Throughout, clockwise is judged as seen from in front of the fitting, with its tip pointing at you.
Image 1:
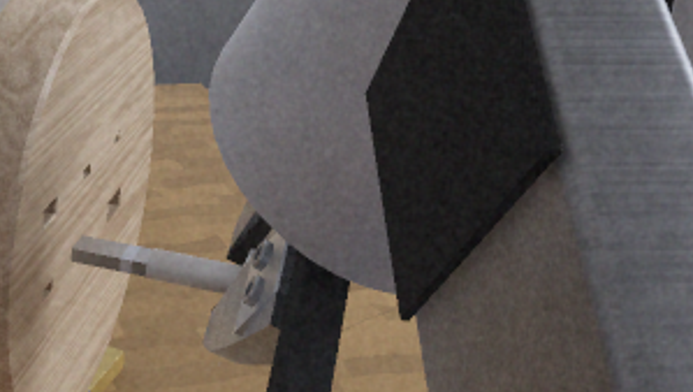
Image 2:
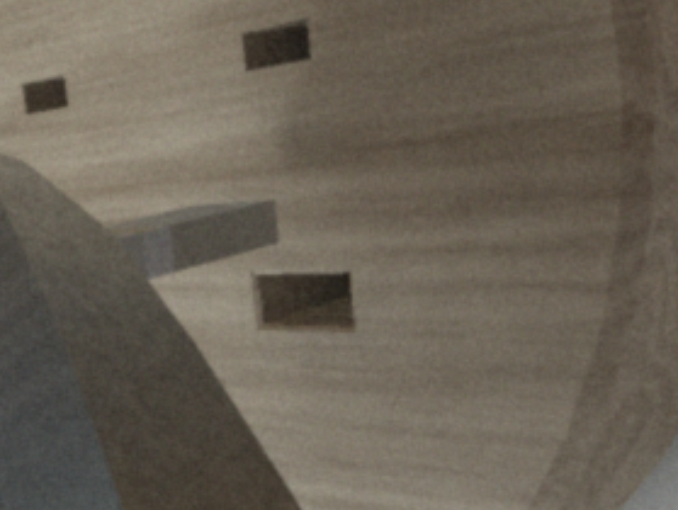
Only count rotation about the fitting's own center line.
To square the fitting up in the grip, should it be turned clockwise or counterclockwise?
Clockwise
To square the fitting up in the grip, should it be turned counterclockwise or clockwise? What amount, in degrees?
Clockwise, 27°
